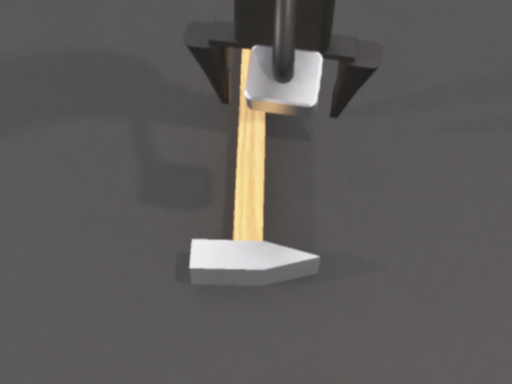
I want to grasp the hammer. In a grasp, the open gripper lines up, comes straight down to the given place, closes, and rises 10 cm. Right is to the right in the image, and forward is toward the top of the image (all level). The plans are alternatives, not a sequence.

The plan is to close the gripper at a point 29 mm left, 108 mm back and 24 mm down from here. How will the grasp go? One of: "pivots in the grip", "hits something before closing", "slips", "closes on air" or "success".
success

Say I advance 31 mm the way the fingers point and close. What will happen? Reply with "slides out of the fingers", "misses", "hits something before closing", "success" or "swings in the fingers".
swings in the fingers

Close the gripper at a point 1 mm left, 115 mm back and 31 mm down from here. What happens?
It's held firmly, and lifts cleanly.

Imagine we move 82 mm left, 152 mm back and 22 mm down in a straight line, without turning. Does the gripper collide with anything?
Yes.
